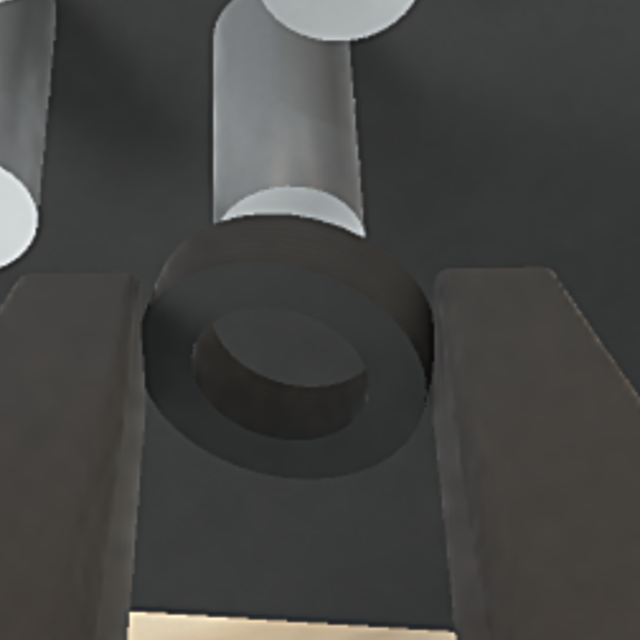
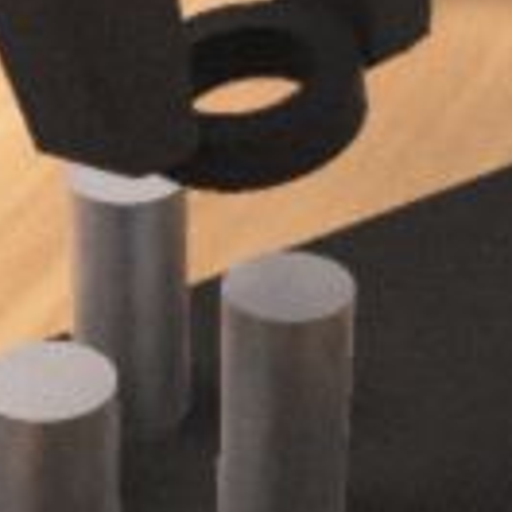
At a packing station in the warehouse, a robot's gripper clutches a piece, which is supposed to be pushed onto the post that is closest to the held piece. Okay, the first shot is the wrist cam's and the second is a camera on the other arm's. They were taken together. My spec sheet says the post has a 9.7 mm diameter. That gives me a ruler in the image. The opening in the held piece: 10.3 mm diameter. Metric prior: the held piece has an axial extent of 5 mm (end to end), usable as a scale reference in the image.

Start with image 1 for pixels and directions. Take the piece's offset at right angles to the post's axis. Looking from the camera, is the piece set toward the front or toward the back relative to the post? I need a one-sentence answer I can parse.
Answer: It is set toward the front.
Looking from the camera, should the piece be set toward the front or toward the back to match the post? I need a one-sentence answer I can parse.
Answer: It should be set toward the back.
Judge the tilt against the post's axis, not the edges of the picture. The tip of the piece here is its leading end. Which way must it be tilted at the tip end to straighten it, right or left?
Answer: left
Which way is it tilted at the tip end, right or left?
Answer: right
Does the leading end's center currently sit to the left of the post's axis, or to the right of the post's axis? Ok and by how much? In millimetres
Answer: Right, 0.2 mm
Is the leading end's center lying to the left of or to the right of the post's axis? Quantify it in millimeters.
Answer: Right, 0.2 mm
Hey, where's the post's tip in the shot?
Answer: [289, 244]
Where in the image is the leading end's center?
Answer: [296, 322]
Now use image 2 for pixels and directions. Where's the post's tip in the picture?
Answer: [288, 285]
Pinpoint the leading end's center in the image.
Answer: [250, 121]
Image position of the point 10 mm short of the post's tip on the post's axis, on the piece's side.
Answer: [291, 164]
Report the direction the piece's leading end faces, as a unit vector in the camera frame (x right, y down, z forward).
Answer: [0.18, 0.76, 0.63]
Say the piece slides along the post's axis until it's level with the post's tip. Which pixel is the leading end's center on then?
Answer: [248, 263]
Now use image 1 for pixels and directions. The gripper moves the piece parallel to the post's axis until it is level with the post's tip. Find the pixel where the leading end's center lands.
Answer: [290, 194]
